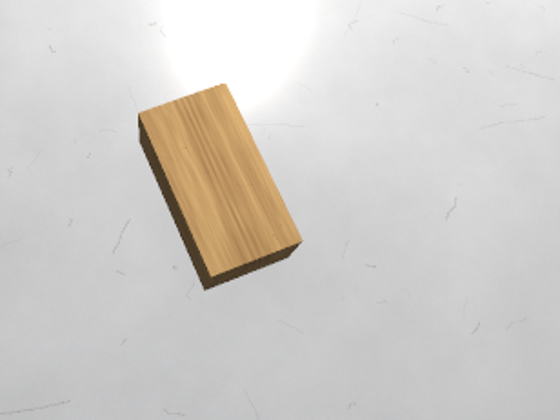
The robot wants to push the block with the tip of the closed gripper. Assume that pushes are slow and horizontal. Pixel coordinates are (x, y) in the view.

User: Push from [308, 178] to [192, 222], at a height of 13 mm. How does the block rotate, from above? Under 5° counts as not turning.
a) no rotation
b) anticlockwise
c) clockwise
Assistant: c
